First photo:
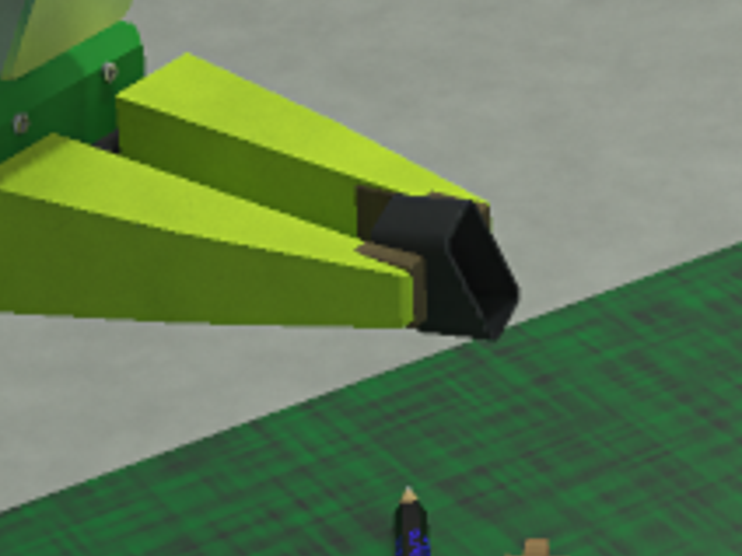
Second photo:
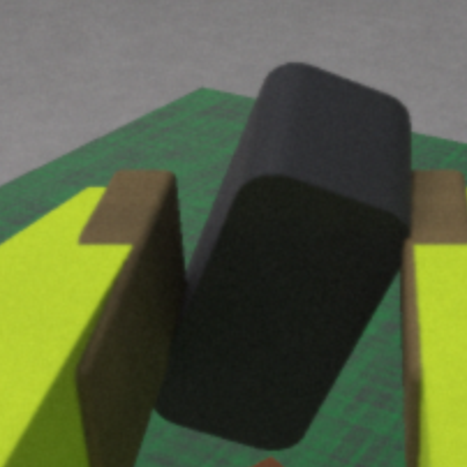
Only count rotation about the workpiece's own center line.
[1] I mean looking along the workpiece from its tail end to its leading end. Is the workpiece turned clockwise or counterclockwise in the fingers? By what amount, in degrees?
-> 23° clockwise
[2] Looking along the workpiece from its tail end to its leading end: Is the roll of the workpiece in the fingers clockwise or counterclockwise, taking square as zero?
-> clockwise
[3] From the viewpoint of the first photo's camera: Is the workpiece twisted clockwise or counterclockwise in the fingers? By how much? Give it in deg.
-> 23° counterclockwise
